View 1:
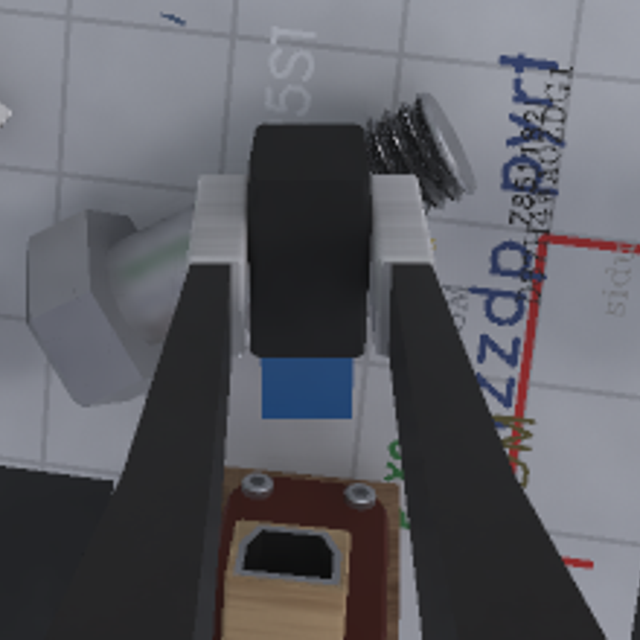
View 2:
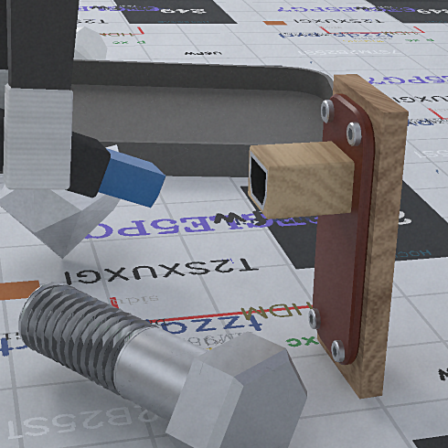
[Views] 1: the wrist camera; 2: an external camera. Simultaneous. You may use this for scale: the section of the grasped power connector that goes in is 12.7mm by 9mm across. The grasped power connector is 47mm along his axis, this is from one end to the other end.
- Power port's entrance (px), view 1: (289, 553)
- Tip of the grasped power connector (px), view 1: (306, 393)
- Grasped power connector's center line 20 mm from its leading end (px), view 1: (307, 299)
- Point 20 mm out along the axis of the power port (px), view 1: (297, 432)
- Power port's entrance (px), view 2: (258, 181)
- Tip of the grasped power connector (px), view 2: (153, 186)
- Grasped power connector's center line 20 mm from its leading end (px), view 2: (75, 162)
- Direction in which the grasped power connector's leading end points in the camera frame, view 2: [0.83, 0.26, 0.50]
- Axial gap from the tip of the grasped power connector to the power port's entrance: 26.5 mm
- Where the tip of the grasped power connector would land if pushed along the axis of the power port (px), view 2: (256, 179)
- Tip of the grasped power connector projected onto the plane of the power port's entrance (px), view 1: (295, 555)
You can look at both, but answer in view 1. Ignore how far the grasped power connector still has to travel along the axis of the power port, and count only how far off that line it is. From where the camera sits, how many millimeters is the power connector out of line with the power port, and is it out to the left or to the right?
0.9 mm, to the right
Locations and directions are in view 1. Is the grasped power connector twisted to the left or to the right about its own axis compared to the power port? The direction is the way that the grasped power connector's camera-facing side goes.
Right
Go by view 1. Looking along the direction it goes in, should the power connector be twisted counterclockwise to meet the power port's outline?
No.
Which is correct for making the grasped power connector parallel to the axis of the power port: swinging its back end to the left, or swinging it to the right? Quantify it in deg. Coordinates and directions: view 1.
1.8° right
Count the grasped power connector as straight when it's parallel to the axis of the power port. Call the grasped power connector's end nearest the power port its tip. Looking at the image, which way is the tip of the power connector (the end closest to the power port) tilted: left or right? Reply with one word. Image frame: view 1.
right
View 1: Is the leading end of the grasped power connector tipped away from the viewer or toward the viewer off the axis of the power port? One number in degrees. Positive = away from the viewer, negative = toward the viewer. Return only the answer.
+21.9
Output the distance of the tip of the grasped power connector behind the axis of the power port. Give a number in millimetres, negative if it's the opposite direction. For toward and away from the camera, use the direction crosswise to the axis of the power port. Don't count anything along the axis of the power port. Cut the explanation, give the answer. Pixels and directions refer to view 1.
-0.3
